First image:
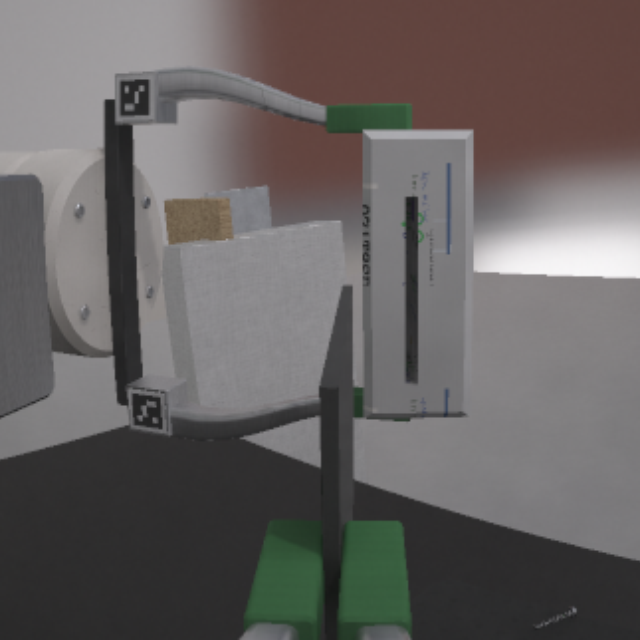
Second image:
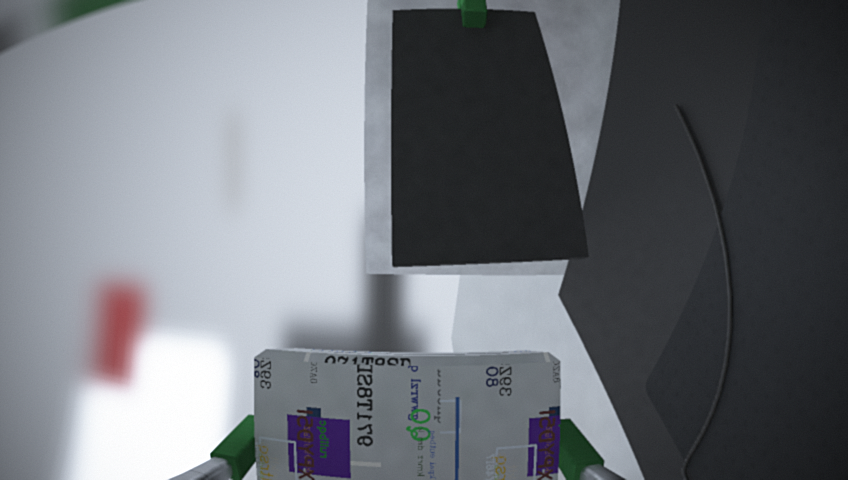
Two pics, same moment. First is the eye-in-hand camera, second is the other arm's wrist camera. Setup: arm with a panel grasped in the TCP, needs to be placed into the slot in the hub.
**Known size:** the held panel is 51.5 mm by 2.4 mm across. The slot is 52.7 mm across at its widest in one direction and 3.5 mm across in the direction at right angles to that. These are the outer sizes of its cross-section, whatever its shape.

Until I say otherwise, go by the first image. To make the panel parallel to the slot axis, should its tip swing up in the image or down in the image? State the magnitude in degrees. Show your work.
Tip at (348, 387)
50 mm back along its center line: (341, 459)
If it were straight, that would be at (341, 468)
The difference has a component of 9.0 px up in the image
At about 4.87 px/mm, that's 9.0 / 4.87 = 1.8 mm
Its rear end leans asin(1.8 / 50) = 2° that way, so its tip points down in the image
Answer: Up, 2 degrees
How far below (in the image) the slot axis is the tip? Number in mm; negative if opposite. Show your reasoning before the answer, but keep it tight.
Tip at (348, 387), slot at (411, 293)
Gap along the axis ≈ 23.4 mm
Pushed straight in, it lands at (350, 361)
Its miss has a component of 68.2 px down in the image
Scale that way ≈ 3.52 px/mm
Offset = 68.2 / 3.52 = 19.4 mm
Answer: 19.4
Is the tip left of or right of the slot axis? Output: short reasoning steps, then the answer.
Tip at (348, 387), slot at (411, 293)
Gap along the axis ≈ 23.4 mm
Pushed straight in, it lands at (350, 361)
Its miss has a component of 61.2 px left
Scale that way ≈ 3.64 px/mm
Offset = 61.2 / 3.64 = 16.8 mm
Answer: Left
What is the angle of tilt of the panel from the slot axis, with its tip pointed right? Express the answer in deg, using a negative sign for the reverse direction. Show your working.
Tip at (348, 387)
50 mm back along its center line: (341, 459)
If it were straight, that would be at (341, 468)
The difference has a component of 0.3 px right
At about 5.44 px/mm, that's 0.3 / 5.44 = 0.1 mm
Its rear end leans asin(0.1 / 50) = 0° that way
Answer: 0
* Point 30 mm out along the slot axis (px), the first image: (419, 317)
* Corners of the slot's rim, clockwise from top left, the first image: (405, 196), (418, 196), (417, 384), (404, 385)
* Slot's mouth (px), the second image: (419, 354)
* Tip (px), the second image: (494, 262)
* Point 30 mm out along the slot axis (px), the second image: (419, 252)
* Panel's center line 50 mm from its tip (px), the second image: (477, 98)
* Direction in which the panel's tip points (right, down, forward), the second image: [0.03, 0.97, -0.26]
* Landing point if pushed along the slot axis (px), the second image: (496, 355)
